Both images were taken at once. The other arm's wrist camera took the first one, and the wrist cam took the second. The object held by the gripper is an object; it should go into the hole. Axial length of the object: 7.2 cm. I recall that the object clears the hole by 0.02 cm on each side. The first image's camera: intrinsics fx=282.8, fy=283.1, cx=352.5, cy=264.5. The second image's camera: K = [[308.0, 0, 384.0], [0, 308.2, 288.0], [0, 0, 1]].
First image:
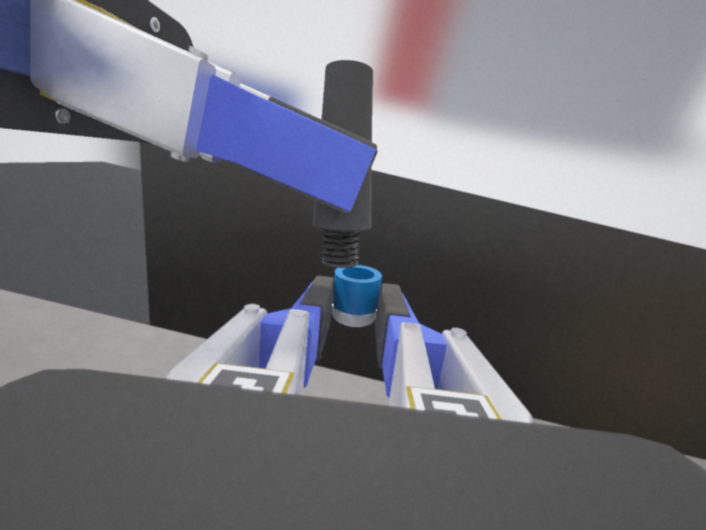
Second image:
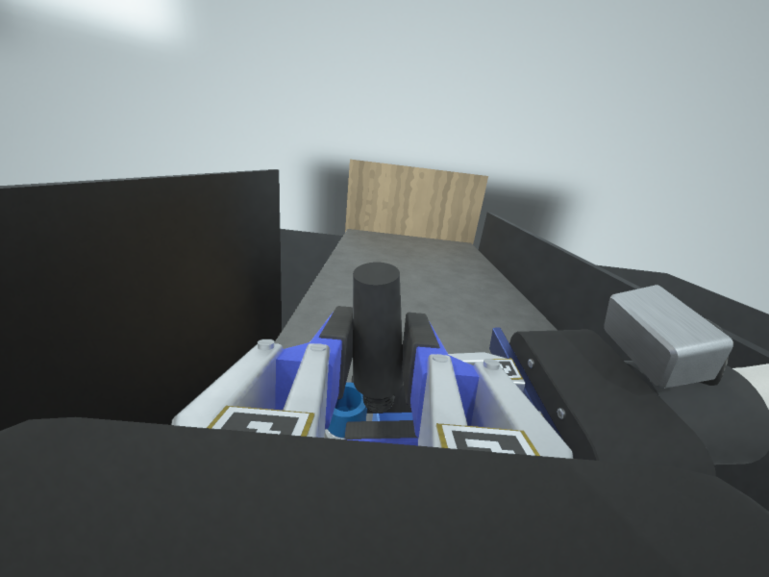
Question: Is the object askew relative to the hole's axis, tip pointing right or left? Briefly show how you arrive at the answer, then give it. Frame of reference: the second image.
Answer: Tip at (378, 399)
50 mm back along its center line: (377, 320)
If it were straight, that would be at (387, 317)
The difference has a component of 10.5 px left
At about 2.4 px/mm, that's 10.5 / 2.4 = 4.4 mm
Its tail end leans asin(4.4 / 50) = 5° that way, so its tip points right
Answer: Right

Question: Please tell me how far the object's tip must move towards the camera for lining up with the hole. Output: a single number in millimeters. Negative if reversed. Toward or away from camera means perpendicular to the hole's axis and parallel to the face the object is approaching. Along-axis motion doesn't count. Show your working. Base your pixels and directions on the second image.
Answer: The second image: tip at (378, 399), hole at (346, 398)
The first image: tip at (340, 263), hole at (358, 273)
Let g be the gap along the axis, d the offset away from the second image's camera, and s the offset to the right in the second image
s ≈ 16.8 mm
In the second image it looks -0.7 mm out along the axis: 0.65 g + 0.76 d - 0.06 s = -0.7
In the first image it looks 3.3 mm out along the axis: 0.93 g - 0.36 s = 3.3
Solving: g = 10.1 mm, d = -8.2 mm
Answer: -8.2

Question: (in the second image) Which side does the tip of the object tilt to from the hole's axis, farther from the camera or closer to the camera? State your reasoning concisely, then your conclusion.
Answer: If it were straight, the object would be seen about 40° from end-on
It's seen about 38° from end-on
Its tail end leans 40 - 38 = 2° closer to the camera, so its tip points farther from the camera
Answer: Farther
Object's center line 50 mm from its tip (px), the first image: (346, 137)
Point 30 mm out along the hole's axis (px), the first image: (364, 212)
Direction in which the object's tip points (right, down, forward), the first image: [-0.06, 0.97, 0.25]
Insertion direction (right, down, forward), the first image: [-0.09, 0.94, 0.34]
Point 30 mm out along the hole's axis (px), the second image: (347, 356)
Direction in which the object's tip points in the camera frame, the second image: [0.00, 0.85, 0.53]
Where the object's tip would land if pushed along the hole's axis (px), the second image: (377, 413)
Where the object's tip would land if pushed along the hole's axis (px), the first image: (338, 285)

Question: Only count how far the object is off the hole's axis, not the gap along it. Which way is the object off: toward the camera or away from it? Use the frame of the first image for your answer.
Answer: Toward the camera, 16.5 mm.

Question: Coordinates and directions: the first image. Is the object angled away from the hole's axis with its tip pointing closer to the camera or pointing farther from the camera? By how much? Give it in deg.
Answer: Closer, 5°
